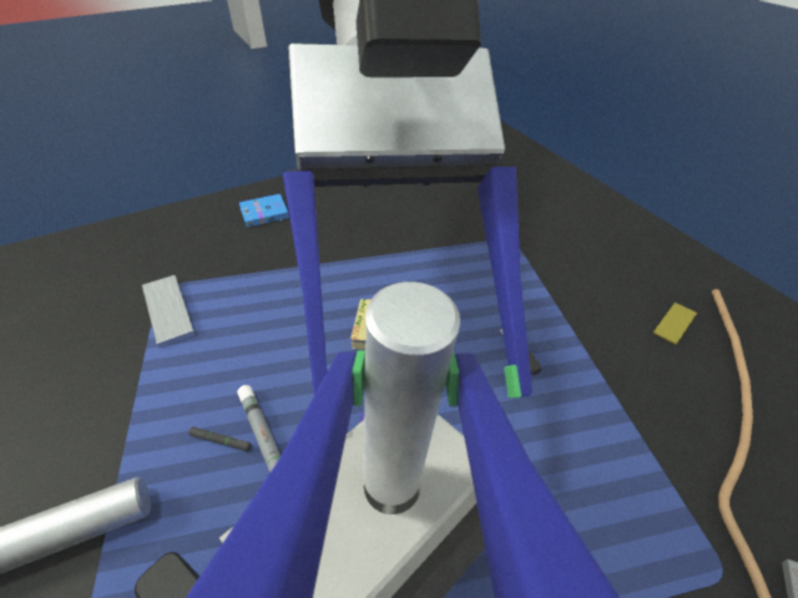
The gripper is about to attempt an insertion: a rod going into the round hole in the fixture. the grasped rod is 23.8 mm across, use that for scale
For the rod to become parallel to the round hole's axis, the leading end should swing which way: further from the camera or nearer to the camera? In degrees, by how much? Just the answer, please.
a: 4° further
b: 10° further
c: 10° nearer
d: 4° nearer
d
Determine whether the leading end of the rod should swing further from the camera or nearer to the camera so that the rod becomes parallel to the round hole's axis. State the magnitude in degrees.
Nearer, 4°
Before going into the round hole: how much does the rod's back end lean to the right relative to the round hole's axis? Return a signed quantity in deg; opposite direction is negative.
4
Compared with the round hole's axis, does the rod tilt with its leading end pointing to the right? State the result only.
No
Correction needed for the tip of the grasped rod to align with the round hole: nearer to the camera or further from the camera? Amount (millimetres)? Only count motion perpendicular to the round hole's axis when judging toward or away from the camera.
Nearer, 0.2 mm
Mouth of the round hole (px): (392, 485)
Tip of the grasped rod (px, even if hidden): (391, 477)
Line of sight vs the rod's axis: 21°
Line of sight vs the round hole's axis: 24°
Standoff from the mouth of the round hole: 7.6 mm
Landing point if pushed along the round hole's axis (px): (392, 485)
